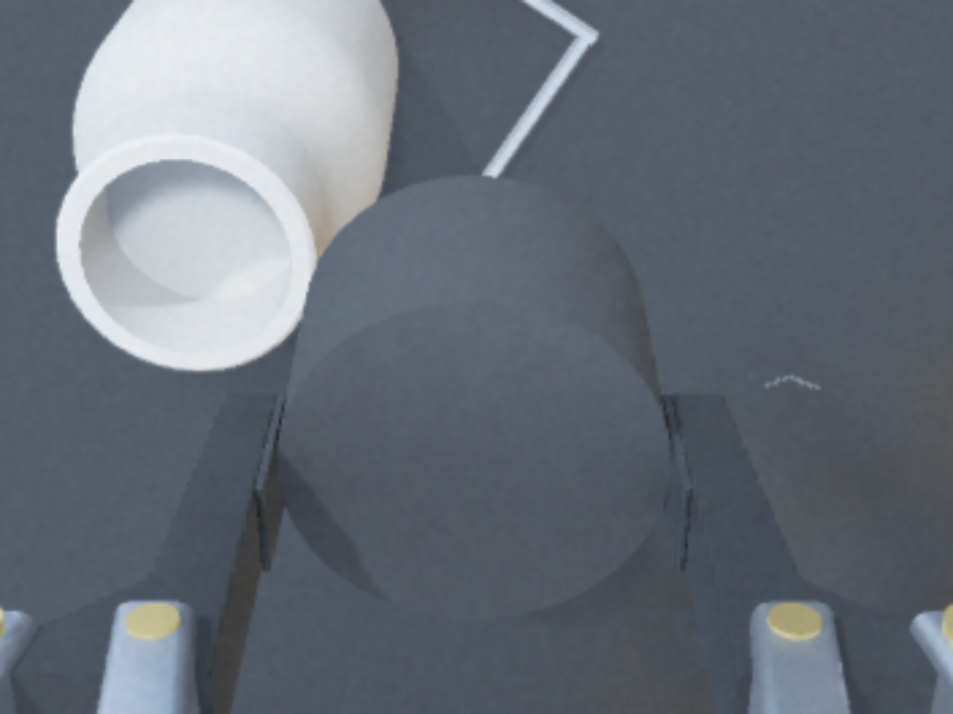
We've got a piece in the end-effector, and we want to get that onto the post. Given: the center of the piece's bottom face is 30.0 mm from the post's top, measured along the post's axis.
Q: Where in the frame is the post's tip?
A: (186, 259)
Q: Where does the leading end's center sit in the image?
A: (473, 330)
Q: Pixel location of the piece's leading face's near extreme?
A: (516, 179)
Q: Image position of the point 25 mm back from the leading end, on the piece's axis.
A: (473, 447)
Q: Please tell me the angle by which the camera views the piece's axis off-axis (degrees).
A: 31°
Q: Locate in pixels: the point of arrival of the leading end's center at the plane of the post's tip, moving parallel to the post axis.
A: (473, 234)
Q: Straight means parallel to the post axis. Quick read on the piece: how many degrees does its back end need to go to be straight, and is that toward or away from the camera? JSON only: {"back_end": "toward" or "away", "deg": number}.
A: {"back_end": "toward", "deg": 4}
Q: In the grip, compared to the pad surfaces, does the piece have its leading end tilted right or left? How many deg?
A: 0°
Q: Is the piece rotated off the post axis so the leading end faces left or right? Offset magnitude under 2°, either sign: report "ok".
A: ok
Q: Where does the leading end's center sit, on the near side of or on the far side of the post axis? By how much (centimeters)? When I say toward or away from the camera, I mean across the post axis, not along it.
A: Near side, 1.36 cm
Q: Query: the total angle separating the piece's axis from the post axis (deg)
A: 4°
